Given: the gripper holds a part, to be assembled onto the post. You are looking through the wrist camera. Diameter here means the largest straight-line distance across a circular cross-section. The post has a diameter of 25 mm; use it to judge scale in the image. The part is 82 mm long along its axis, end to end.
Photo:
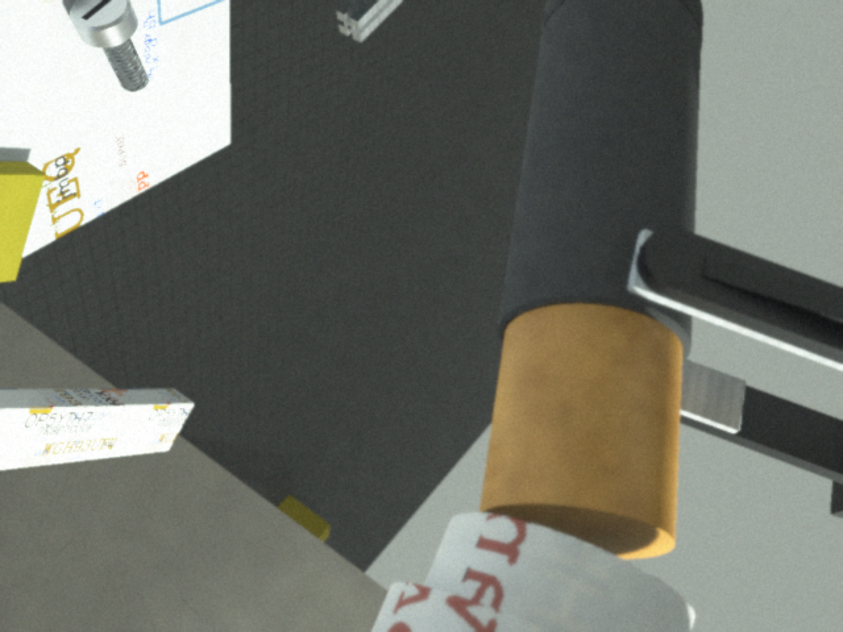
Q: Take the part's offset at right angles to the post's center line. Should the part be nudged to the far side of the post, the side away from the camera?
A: No
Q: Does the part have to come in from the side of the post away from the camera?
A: Yes
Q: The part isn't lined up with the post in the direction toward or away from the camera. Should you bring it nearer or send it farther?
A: Nearer
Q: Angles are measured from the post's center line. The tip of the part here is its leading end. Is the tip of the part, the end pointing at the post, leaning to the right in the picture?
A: Yes
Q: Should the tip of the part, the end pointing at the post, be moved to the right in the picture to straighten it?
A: No
